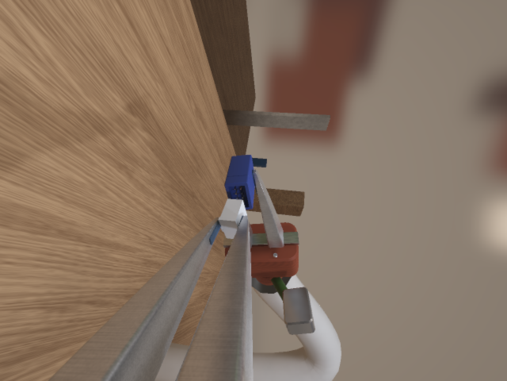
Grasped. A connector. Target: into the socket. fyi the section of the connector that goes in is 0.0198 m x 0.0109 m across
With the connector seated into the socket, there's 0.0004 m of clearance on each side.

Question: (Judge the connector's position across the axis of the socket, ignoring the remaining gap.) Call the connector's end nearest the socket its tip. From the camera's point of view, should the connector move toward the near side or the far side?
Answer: Toward the near side.
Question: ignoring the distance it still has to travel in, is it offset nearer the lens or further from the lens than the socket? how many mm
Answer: further from the lens, 3 mm
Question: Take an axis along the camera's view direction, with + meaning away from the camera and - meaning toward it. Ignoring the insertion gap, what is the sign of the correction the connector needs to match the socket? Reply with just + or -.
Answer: -
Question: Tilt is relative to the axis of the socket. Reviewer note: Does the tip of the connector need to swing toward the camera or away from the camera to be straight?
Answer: The tip needs to swing 9.4° away from the camera.
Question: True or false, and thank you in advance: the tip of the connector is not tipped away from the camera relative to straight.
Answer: True
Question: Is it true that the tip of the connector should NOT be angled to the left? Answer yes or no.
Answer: no
